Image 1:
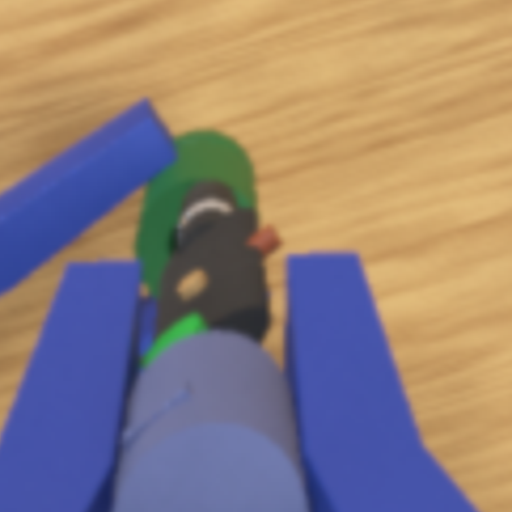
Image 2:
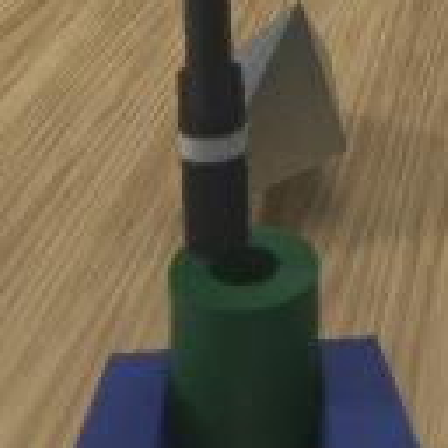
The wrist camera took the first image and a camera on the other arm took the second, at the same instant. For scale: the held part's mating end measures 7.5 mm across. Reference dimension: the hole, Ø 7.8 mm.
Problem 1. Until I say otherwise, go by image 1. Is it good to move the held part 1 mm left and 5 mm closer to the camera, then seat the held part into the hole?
No. That move goes the wrong way. Tilt the held part's back end 3 degrees farther from the camera, pivoting on its tip. Move the held part 1 mm left and 5 mm farther from the camera. Then slide it straight in.
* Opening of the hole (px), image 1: (198, 244)
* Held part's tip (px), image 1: (209, 208)
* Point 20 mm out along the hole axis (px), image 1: (194, 308)
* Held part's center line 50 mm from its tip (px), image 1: (209, 362)
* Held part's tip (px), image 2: (218, 241)
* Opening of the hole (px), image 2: (244, 264)
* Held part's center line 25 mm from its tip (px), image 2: (208, 27)
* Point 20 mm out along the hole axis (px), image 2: (244, 91)
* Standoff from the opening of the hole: 1 mm
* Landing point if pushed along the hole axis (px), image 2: (218, 247)
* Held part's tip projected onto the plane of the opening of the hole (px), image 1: (209, 206)

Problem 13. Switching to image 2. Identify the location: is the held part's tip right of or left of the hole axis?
Left
